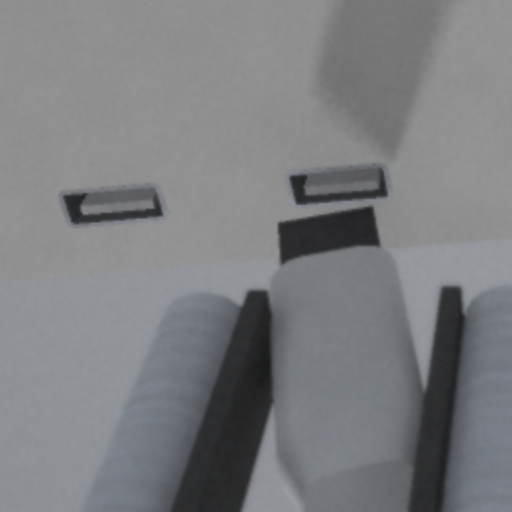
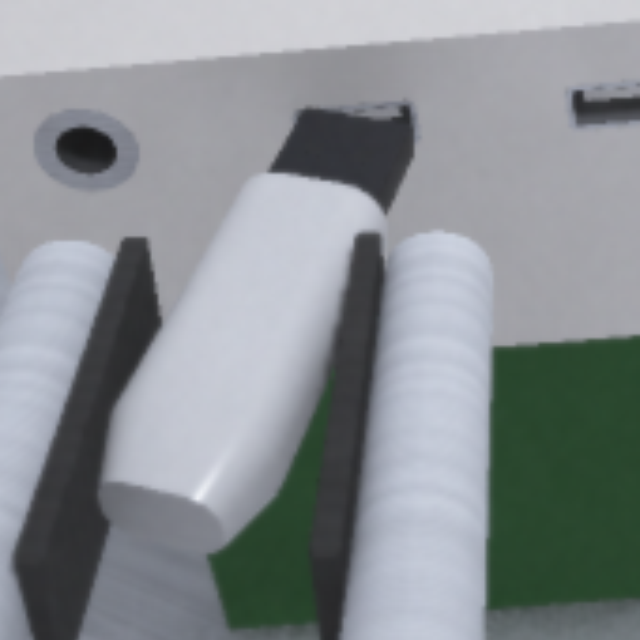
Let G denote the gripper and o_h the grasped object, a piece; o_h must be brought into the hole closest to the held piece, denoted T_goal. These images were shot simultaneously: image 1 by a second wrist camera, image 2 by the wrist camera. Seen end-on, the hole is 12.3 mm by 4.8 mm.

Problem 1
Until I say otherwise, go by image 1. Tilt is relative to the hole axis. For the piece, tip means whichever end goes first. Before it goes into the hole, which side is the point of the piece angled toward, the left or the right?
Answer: It's angled toward the left.

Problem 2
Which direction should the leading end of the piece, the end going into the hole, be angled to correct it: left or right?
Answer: right

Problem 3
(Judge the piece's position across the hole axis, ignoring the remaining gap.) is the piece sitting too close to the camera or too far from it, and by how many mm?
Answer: too far from the camera, 3 mm

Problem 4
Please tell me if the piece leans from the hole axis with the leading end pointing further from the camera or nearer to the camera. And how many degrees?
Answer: 9° further

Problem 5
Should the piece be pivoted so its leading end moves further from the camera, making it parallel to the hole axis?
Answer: no

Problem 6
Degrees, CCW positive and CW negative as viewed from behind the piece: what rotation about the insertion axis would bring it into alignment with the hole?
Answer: 5°

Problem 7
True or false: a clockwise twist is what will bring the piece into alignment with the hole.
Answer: False

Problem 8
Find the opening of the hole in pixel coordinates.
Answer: (339, 186)

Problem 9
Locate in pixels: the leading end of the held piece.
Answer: (327, 227)

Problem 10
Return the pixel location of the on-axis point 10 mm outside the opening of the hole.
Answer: (324, 236)

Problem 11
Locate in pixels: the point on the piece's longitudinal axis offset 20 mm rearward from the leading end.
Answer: (340, 327)

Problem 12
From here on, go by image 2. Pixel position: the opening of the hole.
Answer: (356, 127)

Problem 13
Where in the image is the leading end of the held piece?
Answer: (360, 129)

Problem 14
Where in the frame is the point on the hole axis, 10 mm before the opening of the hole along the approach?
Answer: (346, 190)

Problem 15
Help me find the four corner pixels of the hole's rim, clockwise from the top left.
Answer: (297, 114), (409, 104), (415, 139), (304, 148)

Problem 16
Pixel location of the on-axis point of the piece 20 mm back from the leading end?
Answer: (284, 276)

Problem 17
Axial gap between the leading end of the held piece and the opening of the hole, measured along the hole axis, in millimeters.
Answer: 4 mm

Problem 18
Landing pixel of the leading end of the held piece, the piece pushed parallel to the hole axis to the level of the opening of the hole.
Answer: (364, 103)

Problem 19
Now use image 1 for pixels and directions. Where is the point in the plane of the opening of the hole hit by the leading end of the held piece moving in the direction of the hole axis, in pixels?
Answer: (333, 206)

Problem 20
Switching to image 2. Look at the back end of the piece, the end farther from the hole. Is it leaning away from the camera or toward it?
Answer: Away

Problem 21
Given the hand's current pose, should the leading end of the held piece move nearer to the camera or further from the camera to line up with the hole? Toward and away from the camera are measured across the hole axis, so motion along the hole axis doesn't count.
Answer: further

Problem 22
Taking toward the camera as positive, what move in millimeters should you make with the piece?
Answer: -3 mm
